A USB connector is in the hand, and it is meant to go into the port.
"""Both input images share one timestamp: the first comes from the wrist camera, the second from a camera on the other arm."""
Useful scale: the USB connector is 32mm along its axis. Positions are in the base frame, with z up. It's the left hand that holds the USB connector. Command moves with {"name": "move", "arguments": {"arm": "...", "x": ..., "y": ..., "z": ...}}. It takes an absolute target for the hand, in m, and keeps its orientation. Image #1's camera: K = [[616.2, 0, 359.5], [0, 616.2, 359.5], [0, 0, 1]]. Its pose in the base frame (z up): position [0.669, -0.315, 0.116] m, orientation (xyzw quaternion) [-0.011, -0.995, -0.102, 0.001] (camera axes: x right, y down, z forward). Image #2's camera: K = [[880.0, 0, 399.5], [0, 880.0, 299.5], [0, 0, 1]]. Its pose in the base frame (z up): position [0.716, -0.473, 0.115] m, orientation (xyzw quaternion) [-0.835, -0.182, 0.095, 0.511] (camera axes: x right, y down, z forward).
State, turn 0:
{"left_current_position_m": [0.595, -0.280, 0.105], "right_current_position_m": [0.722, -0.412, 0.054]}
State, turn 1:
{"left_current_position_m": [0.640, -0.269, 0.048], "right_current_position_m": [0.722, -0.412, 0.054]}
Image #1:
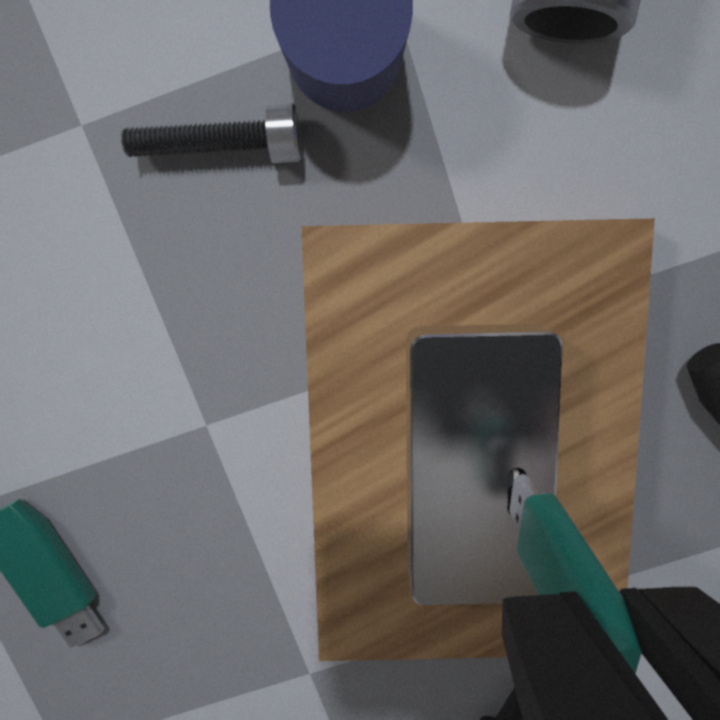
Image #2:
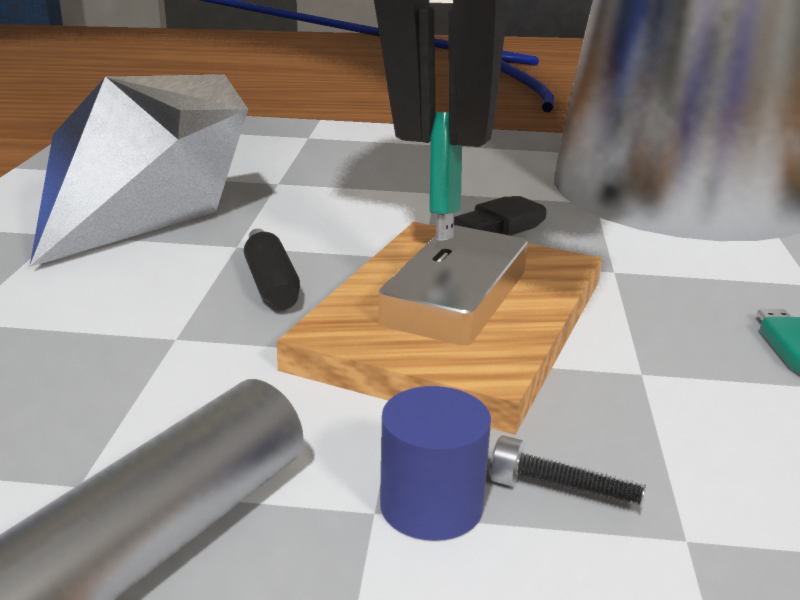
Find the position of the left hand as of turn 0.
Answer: [0.595, -0.280, 0.105]

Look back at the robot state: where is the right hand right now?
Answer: [0.722, -0.412, 0.054]

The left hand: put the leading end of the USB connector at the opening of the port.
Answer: {"name": "move", "arguments": {"arm": "left", "x": 0.639, "y": -0.267, "z": 0.042}}
